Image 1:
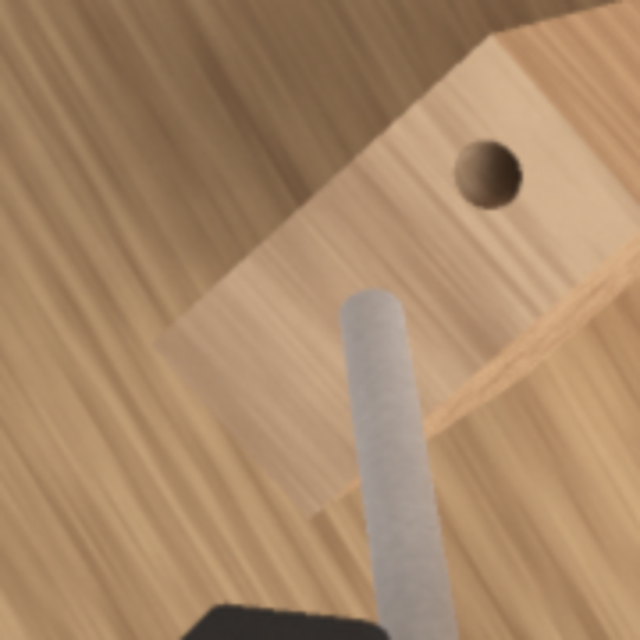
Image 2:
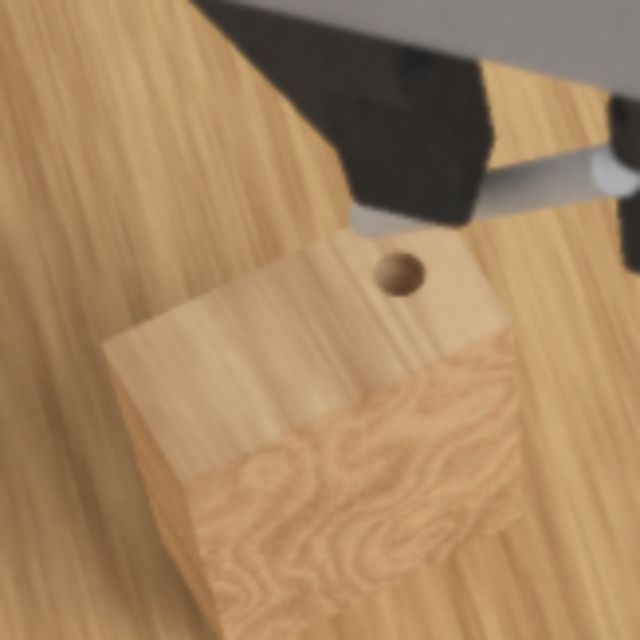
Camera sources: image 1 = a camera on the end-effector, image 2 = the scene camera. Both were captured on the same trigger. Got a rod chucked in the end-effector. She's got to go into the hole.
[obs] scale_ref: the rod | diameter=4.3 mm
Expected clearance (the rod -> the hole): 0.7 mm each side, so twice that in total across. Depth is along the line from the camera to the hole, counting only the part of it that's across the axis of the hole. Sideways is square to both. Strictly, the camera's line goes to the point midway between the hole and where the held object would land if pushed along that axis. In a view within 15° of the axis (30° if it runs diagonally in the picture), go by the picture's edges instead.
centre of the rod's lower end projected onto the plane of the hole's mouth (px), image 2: [383, 325]
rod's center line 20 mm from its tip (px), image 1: [397, 486]
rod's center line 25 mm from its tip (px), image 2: [446, 202]
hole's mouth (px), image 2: [399, 274]
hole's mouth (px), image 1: [488, 174]
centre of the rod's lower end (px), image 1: [371, 314]

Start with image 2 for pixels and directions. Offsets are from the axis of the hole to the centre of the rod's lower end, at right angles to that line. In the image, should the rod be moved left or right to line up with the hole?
Right

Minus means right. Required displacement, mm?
-2 mm

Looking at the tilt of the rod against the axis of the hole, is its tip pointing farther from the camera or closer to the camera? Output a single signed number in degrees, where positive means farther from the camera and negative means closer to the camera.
31

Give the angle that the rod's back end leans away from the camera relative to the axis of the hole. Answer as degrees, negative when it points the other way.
-31
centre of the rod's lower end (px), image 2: [369, 218]
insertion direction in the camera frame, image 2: [-0.03, 0.40, 0.92]
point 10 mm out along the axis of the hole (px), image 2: [393, 224]
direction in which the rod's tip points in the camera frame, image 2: [-0.39, -0.08, 0.92]

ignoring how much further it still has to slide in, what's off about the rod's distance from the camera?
it's too close

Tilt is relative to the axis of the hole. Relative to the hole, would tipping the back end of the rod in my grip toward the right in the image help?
No
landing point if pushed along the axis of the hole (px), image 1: [488, 255]
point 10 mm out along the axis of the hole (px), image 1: [436, 196]
